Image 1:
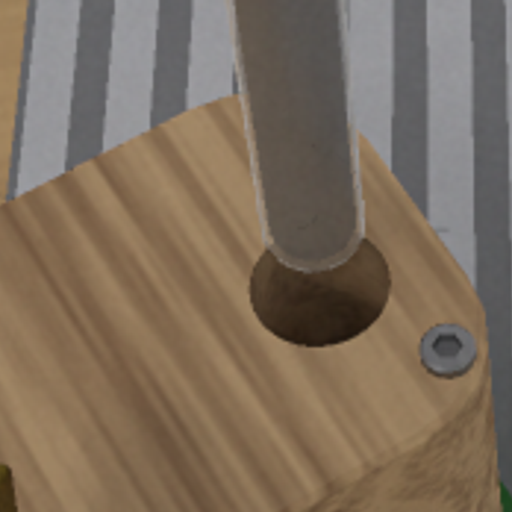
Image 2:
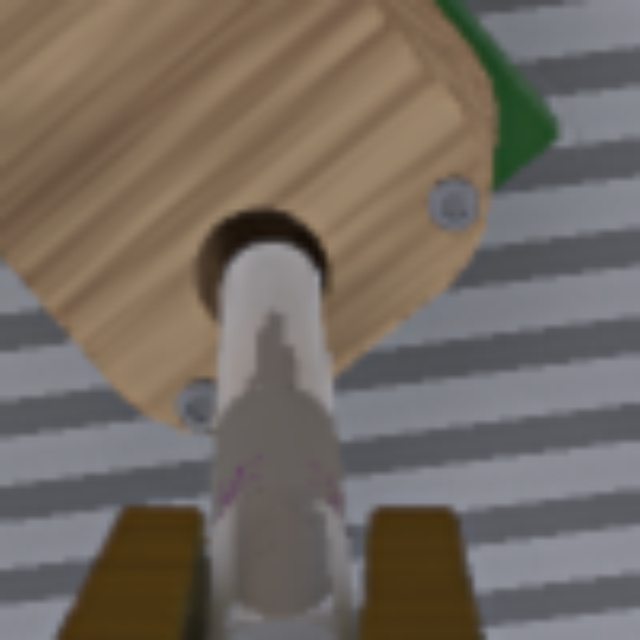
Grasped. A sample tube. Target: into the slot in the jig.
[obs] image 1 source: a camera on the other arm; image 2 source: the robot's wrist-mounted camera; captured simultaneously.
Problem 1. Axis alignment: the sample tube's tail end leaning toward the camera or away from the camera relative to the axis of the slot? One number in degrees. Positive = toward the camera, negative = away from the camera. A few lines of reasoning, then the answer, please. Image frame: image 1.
Tip at [314, 235]
20 mm back along its center line: [293, 63]
If it were straight, that would be at [281, 85]
The difference has a component of 20.1 px away from the camera
At about 11.02 px/mm, that's 20.1 / 11.02 = 1.8 mm
Its tail end leans asin(1.8 / 20) = 5° that way, so its tip points toward the camera
=> -5
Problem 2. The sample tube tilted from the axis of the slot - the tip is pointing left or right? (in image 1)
Left
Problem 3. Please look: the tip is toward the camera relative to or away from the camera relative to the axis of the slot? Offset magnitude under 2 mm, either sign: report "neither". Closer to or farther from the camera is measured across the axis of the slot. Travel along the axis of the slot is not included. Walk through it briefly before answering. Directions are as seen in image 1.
Image 1: tip at [314, 235], slot at [320, 285]
Image 2: tip at [271, 288], slot at [262, 275]
Let g be the gap along the axis, d the offset away from image 1's camera, and s the offset to the right in image 1
s ≈ 0.4 mm
In image 1 it looks 4.1 mm out along the axis: 0.53 g + 0.85 d = 4.1
In image 2 it looks 0.7 mm out along the axis: 0.24 g - 0.7 d + 0.68 s = 0.7
Solving: g = 5.6 mm, d = 1.3 mm
=> neither
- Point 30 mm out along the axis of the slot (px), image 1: [270, 63]
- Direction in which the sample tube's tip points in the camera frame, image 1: [-0.04, 0.54, 0.84]
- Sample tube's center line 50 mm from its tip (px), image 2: [276, 472]
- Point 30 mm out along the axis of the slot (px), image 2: [221, 360]
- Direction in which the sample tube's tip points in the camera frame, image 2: [-0.09, -0.32, 0.94]
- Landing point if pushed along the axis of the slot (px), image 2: [277, 274]
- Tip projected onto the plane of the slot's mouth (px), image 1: [321, 271]
